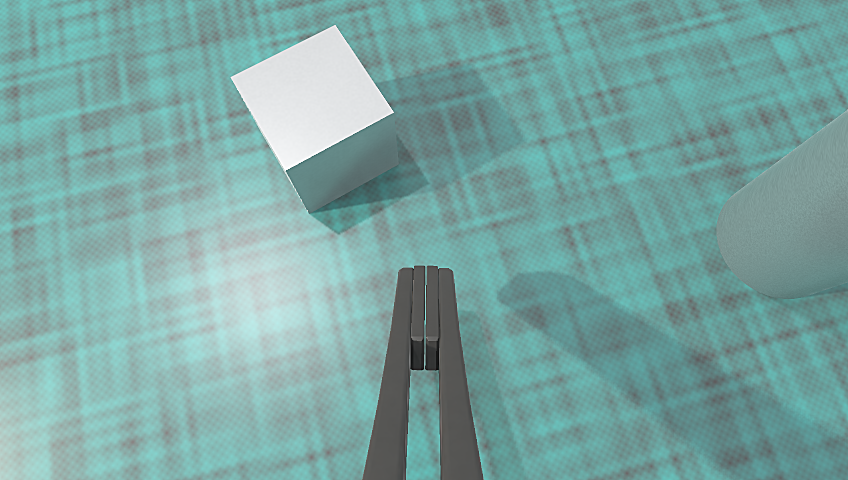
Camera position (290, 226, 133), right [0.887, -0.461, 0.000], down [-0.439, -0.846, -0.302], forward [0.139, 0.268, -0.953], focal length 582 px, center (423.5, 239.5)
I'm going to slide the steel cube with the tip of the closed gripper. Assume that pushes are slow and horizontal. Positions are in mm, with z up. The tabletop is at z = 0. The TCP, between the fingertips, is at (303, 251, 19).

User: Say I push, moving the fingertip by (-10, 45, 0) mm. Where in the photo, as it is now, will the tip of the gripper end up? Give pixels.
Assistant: (291, 124)

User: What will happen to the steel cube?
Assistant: It slides, and turns clockwise by about 40° (seen from above).
